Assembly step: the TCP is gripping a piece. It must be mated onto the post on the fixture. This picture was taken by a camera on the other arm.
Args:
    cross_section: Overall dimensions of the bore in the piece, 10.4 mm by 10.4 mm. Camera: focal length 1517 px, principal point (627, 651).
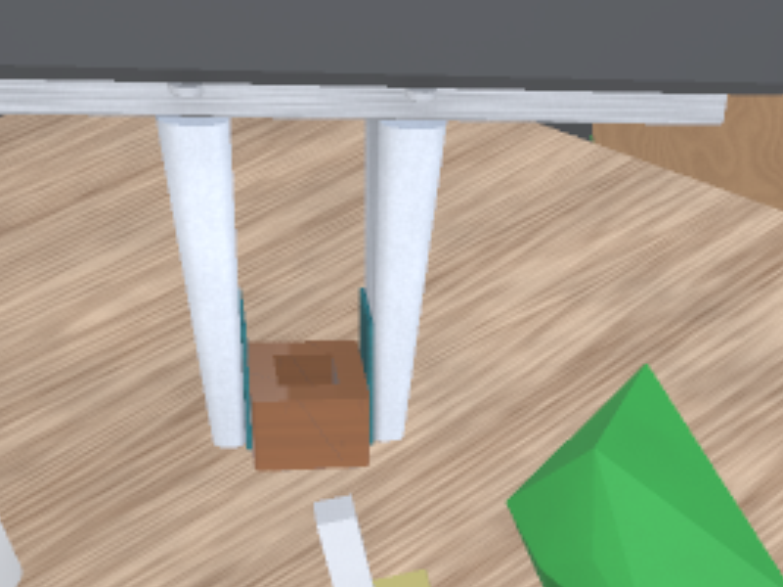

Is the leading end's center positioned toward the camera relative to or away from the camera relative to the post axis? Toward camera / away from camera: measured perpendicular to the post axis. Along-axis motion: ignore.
Away

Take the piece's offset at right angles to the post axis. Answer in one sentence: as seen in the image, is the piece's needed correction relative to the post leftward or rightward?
Its needed correction is rightward.

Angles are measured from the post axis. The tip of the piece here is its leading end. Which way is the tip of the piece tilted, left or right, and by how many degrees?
Left, 11 degrees

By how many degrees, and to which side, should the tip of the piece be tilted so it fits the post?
11° to the right

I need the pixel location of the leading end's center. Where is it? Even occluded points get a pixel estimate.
(307, 439)

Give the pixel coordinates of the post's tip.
(334, 510)

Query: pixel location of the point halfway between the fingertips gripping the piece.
(307, 427)

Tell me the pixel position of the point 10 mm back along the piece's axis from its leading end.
(306, 391)

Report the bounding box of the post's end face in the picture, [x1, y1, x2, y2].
[312, 494, 355, 525]

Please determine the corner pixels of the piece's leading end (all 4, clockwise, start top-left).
(246, 411), (356, 407), (370, 467), (254, 472)

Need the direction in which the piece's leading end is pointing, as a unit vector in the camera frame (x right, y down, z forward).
[-0.12, 0.76, 0.64]

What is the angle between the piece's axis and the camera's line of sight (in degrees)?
57°

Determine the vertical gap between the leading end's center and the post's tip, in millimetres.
14.5 mm

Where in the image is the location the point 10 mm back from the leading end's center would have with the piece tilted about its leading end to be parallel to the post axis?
(295, 392)

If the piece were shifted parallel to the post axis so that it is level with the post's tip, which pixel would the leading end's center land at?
(324, 502)

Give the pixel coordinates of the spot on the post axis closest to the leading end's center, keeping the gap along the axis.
(317, 446)
